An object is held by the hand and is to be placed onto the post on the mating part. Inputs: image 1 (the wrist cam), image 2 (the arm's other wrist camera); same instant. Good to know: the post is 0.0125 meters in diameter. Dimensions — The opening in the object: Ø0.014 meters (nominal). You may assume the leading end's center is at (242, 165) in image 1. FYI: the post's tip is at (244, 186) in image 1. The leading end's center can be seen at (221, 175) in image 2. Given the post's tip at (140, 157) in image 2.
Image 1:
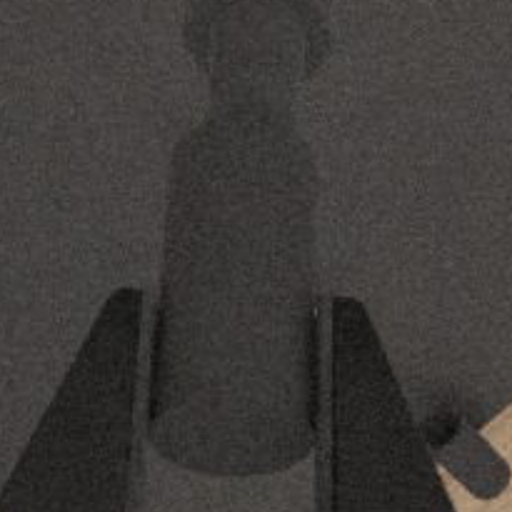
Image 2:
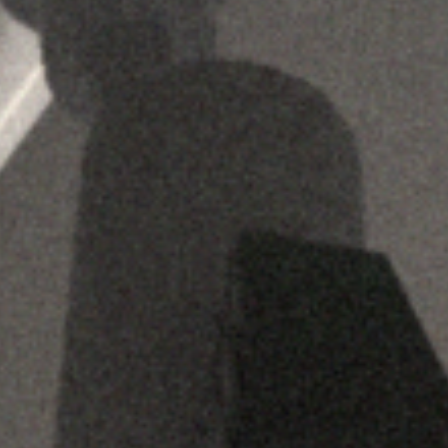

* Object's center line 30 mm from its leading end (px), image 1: (234, 389)
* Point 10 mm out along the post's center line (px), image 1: (239, 249)
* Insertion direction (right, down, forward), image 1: [0.04, -0.79, 0.61]
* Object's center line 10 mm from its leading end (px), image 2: (219, 278)
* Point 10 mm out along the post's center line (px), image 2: (151, 256)
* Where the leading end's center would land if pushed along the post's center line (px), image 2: (219, 162)
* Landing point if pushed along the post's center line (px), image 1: (243, 157)
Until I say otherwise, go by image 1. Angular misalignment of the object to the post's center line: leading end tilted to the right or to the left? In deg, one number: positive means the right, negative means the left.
-2
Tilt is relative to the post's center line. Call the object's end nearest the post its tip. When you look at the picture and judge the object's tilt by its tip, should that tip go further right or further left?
The tip should go further right.
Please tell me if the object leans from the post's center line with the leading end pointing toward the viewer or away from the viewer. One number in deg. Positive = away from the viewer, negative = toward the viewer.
-5
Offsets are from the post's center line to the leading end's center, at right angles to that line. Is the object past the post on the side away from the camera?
No
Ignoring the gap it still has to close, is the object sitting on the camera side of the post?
Yes
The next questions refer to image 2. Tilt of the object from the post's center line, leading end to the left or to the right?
Right
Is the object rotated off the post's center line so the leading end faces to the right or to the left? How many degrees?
Right, 6°
